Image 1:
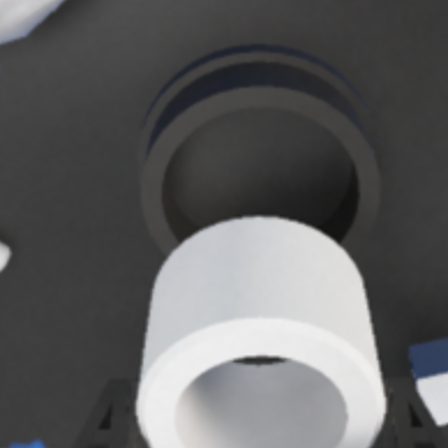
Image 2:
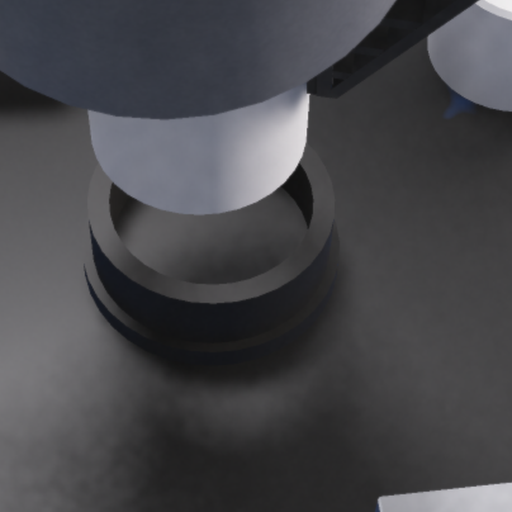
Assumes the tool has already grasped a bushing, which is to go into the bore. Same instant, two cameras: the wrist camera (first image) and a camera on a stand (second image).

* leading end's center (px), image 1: (258, 309)
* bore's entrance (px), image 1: (260, 197)
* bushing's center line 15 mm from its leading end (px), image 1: (259, 366)
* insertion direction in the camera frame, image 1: [-0.01, -0.69, 0.73]
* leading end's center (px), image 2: (199, 128)
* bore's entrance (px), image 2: (211, 199)
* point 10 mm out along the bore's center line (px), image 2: (211, 166)
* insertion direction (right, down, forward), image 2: [-0.04, 0.51, 0.86]
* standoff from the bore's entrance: 2.78 cm
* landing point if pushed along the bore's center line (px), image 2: (199, 225)
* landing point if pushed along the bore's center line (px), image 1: (255, 225)

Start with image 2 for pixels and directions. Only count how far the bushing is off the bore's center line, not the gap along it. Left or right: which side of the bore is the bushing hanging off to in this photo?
left

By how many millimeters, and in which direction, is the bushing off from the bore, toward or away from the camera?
6.1 mm toward the camera

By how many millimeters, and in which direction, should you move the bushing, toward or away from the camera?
6.1 mm away from the camera
